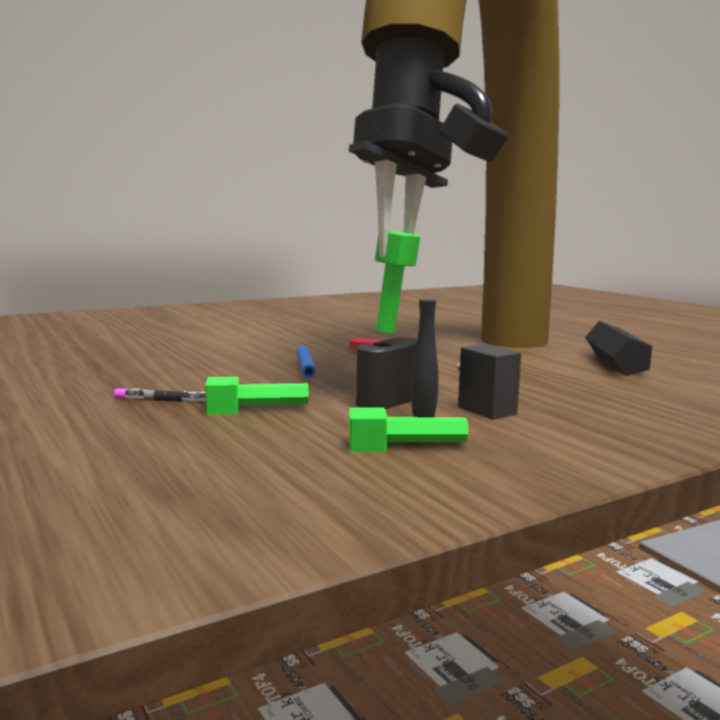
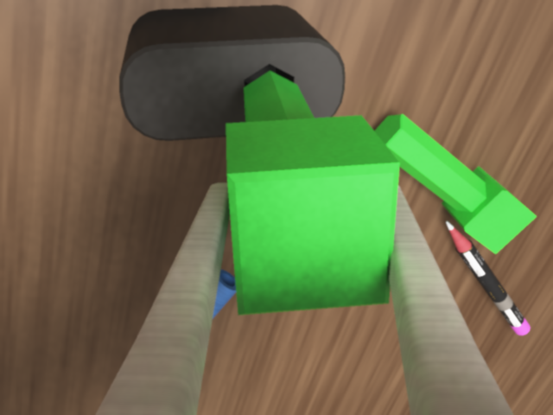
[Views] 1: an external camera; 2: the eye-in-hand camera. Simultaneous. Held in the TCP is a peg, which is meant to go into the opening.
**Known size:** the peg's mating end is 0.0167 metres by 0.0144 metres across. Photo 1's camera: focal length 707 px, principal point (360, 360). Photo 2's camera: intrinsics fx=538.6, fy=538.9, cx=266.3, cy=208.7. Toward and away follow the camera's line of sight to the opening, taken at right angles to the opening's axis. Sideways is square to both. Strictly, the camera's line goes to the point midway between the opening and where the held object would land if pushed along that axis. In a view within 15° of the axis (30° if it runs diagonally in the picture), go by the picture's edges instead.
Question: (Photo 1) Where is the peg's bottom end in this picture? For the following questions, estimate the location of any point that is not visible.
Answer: (385, 331)
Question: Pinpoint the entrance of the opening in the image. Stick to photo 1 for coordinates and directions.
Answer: (382, 345)
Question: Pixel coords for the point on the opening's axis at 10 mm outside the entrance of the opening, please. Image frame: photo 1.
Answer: (382, 332)
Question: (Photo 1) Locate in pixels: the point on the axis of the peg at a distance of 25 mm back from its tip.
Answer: (389, 300)
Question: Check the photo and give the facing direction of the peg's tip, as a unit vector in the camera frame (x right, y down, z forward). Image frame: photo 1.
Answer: [-0.14, 0.97, 0.21]
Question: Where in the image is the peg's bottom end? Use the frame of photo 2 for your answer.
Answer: (270, 100)
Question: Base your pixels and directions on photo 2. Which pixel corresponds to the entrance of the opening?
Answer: (269, 92)
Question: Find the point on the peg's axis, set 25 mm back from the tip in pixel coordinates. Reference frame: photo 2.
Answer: (279, 129)
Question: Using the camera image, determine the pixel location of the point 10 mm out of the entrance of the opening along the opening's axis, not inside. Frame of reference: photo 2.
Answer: (275, 104)
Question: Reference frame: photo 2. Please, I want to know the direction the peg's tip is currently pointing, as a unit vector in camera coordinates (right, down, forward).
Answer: [-0.07, -0.44, 0.89]
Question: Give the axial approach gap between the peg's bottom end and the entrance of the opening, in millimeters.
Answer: 11.0
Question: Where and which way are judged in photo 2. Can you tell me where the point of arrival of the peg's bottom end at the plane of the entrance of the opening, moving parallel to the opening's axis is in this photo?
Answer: (264, 87)
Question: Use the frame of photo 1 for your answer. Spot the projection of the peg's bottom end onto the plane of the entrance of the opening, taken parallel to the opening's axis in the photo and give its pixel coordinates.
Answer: (384, 345)
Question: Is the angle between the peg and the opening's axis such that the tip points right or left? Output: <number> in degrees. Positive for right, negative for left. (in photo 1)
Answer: -7
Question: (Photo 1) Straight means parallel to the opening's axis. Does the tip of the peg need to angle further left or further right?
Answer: Further right
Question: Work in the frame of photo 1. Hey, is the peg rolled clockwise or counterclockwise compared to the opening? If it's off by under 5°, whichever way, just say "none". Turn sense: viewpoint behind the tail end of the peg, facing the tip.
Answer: none
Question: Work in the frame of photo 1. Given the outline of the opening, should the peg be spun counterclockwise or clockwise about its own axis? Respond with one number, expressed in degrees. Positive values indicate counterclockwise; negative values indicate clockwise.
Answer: -1
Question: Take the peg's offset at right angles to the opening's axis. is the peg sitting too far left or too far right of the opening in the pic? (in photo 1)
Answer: too far right
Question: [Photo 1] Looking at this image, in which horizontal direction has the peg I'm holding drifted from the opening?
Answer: To the right.
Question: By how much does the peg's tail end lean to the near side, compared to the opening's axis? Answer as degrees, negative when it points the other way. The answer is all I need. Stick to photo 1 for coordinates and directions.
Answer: -1
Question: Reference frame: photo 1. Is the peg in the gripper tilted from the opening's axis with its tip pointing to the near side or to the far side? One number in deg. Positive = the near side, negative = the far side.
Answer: 1
